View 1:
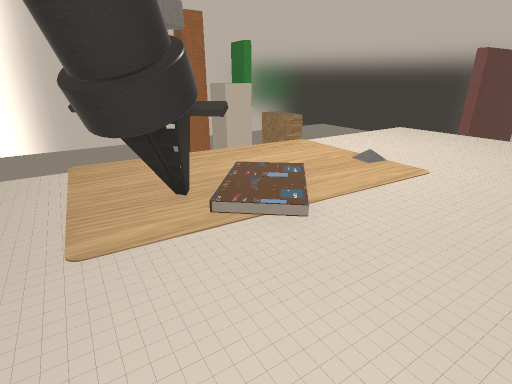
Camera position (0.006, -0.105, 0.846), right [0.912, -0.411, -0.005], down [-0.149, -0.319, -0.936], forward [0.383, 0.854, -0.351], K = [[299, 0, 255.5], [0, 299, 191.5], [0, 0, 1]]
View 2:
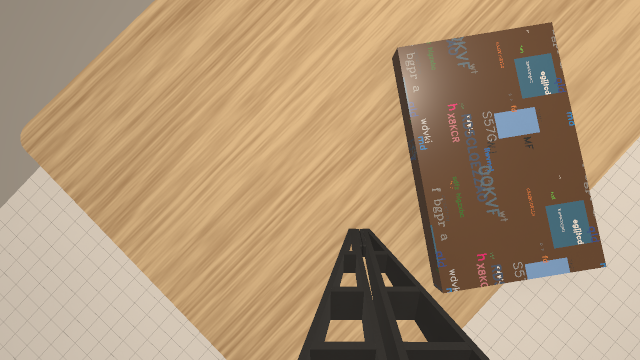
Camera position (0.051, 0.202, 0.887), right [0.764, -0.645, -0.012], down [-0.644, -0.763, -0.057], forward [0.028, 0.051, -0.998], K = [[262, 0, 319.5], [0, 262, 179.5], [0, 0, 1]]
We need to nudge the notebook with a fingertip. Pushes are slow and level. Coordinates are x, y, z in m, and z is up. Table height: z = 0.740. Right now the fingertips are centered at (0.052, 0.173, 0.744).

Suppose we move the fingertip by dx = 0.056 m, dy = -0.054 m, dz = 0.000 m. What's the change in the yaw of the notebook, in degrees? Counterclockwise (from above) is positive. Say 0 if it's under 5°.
28

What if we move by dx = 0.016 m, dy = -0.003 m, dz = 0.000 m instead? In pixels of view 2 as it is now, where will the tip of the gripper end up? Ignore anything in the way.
(384, 219)

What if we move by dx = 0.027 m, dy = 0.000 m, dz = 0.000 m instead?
(396, 201)

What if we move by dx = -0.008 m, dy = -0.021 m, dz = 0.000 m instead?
(372, 273)
